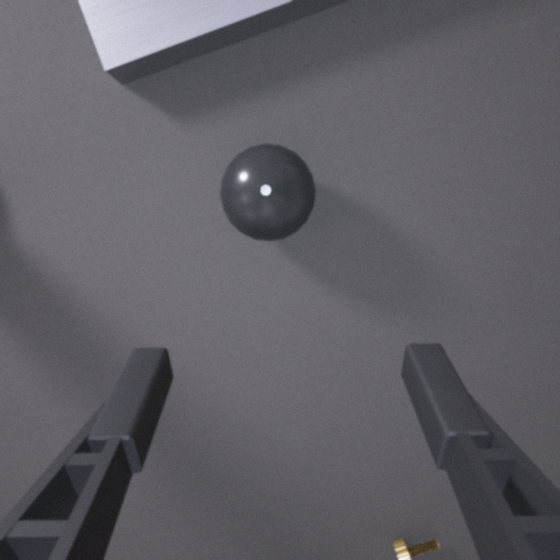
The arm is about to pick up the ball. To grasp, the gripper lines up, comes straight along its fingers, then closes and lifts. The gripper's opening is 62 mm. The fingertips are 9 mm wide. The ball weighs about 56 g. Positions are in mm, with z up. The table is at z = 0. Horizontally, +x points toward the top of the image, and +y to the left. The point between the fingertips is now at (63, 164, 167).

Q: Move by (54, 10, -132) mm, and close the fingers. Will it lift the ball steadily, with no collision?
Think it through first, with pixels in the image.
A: Open fingertips: (214, 190) and (321, 188)
Their height above the table: 35 mm
Way in: clear.
The fingers overlap it by 23 mm from their tips.
Width at the pads: 54 mm
Once gripped, the pads press on it about 10° from head-on.
Weight: about 56 g
Center of mass: (267, 193)
The pads can hold that.
Answer: Yes

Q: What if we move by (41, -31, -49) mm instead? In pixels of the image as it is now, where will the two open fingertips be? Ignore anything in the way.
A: (285, 211) and (451, 208)

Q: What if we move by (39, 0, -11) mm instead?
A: (176, 216) and (397, 212)

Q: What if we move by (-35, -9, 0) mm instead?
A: (208, 481) and (428, 479)

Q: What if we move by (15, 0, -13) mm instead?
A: (182, 299) and (393, 296)
